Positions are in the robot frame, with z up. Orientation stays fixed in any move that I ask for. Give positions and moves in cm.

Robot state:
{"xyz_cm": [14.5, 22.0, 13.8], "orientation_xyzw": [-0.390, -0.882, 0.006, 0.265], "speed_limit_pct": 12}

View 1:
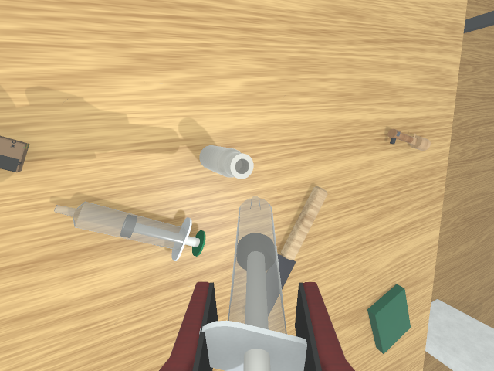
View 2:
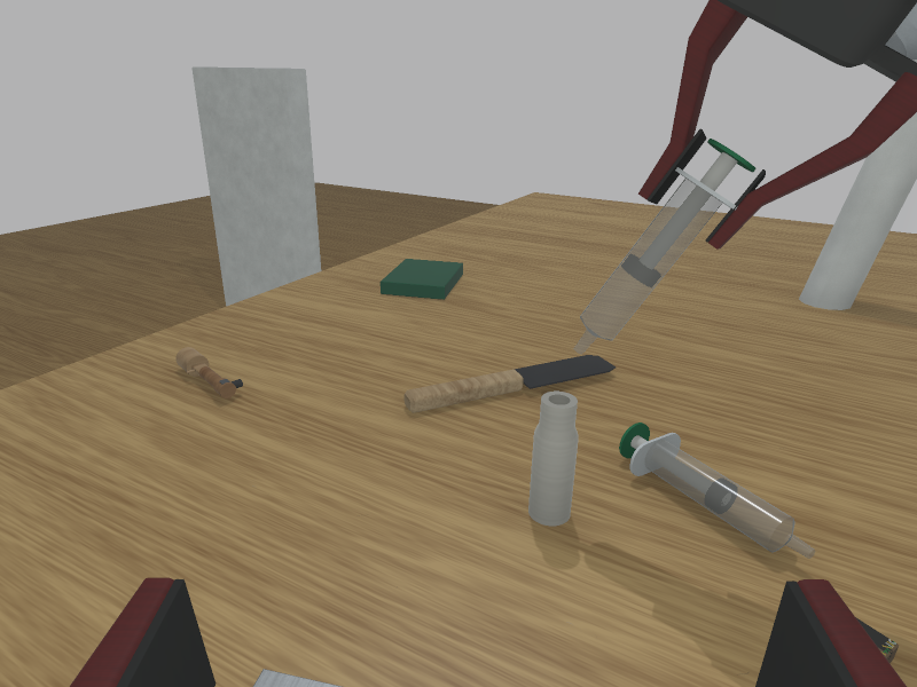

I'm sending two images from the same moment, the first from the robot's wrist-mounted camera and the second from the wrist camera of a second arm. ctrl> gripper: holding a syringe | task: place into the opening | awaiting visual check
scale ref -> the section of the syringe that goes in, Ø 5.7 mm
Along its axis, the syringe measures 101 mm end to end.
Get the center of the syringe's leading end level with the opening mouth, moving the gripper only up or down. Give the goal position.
[14.5, 22.0, 12.1]
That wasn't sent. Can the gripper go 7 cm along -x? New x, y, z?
[7.5, 22.0, 13.8]
